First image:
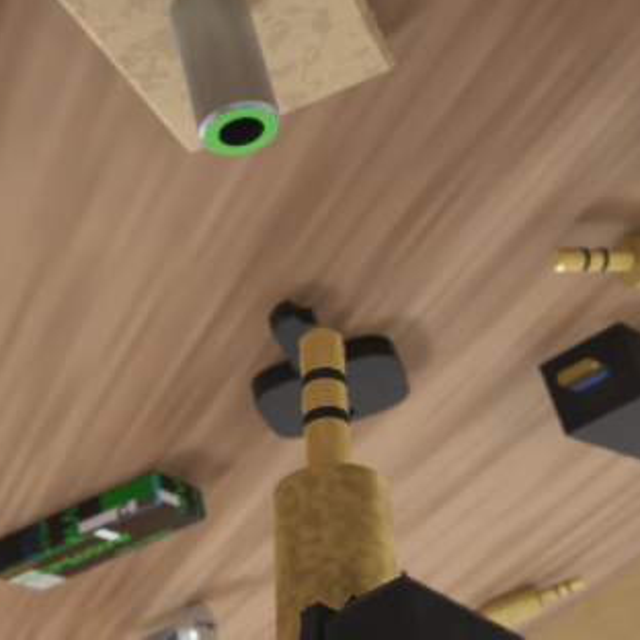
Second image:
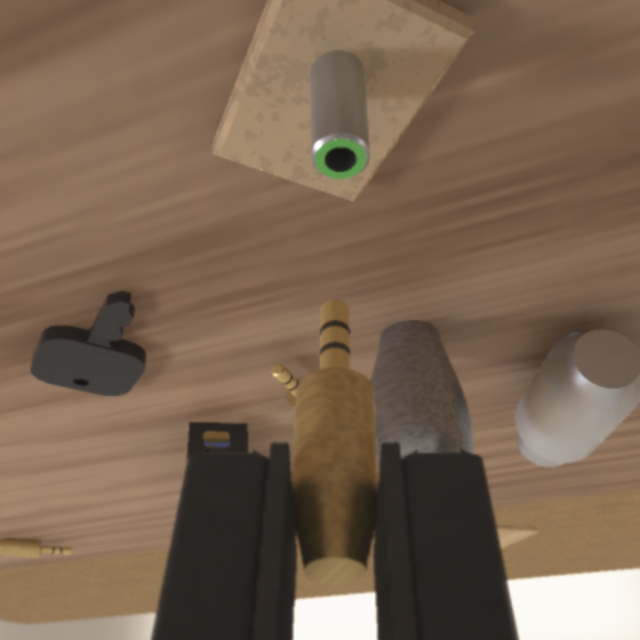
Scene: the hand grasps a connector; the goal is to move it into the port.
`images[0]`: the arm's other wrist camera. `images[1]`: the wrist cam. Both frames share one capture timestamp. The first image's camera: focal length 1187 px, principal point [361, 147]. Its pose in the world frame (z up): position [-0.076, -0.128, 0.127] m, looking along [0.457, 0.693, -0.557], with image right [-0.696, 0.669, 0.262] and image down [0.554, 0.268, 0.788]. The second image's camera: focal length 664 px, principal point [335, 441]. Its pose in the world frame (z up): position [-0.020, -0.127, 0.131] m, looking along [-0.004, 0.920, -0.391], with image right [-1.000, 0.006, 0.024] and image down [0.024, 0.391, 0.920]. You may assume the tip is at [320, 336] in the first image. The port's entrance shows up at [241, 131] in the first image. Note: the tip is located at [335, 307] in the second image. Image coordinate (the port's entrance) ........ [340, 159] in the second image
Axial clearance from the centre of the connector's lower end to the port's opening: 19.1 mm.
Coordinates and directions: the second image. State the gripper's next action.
Tilt the connector's back end 14.1° away from the viewer, pivoting on its tip. Move the connector 1.3 mm to the right and 4.5 mm toward the viewer. Then slide it straight in.
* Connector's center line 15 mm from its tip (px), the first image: [331, 505]
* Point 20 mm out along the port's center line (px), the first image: [293, 330]
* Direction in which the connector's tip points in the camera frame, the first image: [-0.08, -0.71, 0.70]
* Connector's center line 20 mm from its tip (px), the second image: [335, 438]
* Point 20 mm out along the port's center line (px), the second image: [345, 291]
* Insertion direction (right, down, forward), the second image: [-0.02, -0.92, 0.39]
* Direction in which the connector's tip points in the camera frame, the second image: [0.00, -0.80, 0.60]
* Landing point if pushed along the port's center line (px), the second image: [331, 186]
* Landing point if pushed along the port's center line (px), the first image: [269, 152]

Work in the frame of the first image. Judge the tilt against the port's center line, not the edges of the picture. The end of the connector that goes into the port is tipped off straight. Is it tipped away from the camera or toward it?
away

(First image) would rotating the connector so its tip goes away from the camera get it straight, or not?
no
